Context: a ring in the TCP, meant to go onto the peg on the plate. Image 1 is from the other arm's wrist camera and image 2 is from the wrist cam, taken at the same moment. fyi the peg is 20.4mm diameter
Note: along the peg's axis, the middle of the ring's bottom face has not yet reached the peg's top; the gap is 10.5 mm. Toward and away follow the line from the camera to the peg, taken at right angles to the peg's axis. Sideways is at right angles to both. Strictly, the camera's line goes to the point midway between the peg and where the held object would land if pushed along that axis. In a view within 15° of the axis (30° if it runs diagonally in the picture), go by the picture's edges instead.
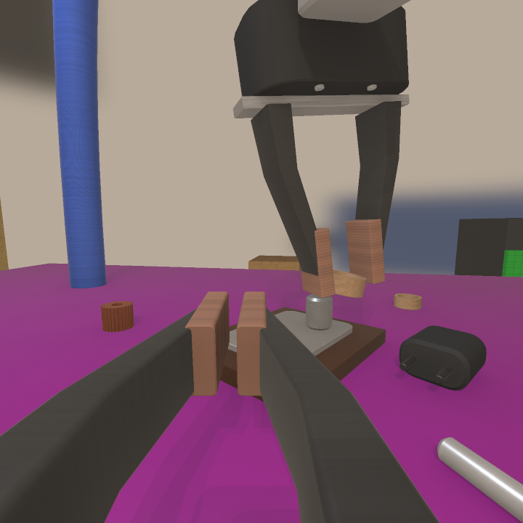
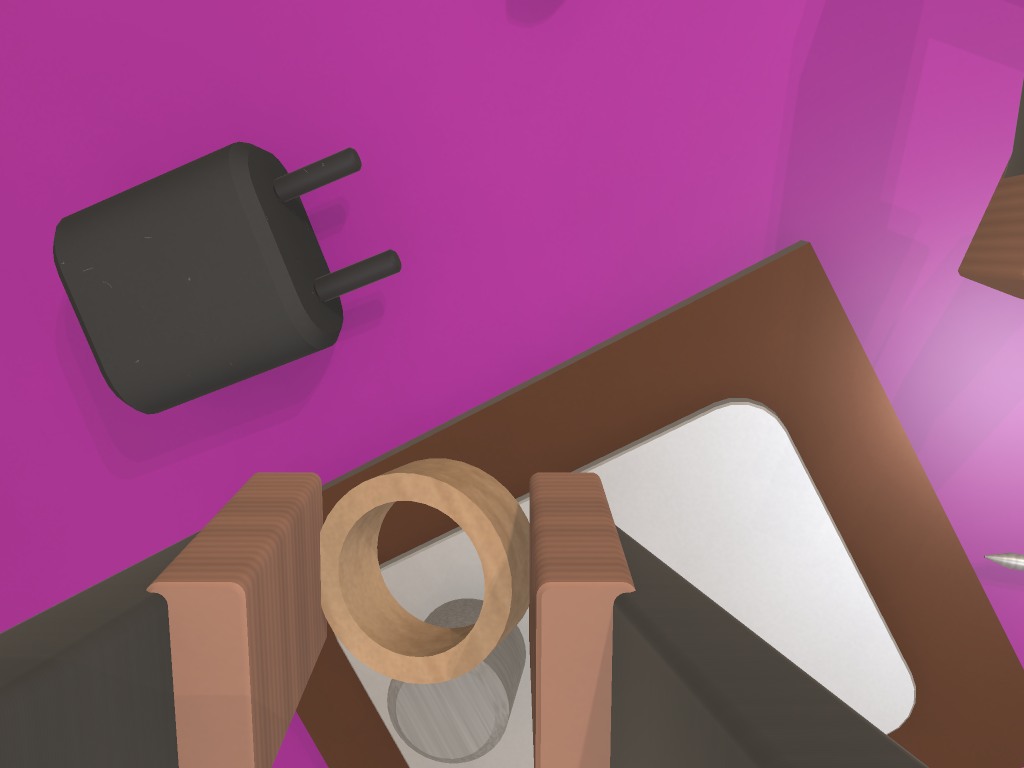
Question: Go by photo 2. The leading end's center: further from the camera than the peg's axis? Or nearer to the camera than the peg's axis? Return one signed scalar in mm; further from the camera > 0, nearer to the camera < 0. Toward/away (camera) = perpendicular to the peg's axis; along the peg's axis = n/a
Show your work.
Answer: Photo 2: leading end at x=443, y=556, peg at x=445, y=712
Photo 1: leading end at x=340, y=291, peg at x=319, y=296
Let g be the gap along the axis, d the offset away from photo 2's camera, and s the offset to the right in photo 2
s ≈ -10.8 mm
In photo 2 it looks -19.6 mm out along the axis: 0.51 g + 0.86 d + 0.05 s = -19.6
In photo 1 it looks 3.8 mm out along the axis: 0.97 g + 0.23 d - 0.03 s = 3.8
Solving: g = 10.3 mm, d = -28.3 mm
=> -28.3
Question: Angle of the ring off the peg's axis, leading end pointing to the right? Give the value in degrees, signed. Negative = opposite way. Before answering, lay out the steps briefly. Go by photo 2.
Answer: Leading end at x=443, y=556
10 mm back along its center line: x=415, y=575
If it were straight, that would be at x=428, y=581
The difference has a component of 13.9 px to the left
At about 7.37 px/mm, that's 13.9 / 7.37 = 1.9 mm
Its back end leans asin(1.9 / 10) = 11° that way, so its leading end points to the right
=> +11
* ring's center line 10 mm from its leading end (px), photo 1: x=343, y=276
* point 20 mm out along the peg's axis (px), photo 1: x=320, y=270
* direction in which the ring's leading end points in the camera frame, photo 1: [-0.19, 0.97, 0.14]
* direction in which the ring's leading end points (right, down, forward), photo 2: [0.32, -0.10, 0.94]
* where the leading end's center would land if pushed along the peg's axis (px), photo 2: x=458, y=533
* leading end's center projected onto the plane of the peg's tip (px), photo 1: x=339, y=306
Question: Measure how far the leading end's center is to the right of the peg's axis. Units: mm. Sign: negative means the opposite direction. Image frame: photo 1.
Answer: +14.7
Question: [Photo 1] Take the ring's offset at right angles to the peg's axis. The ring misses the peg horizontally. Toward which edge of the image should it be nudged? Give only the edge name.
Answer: left
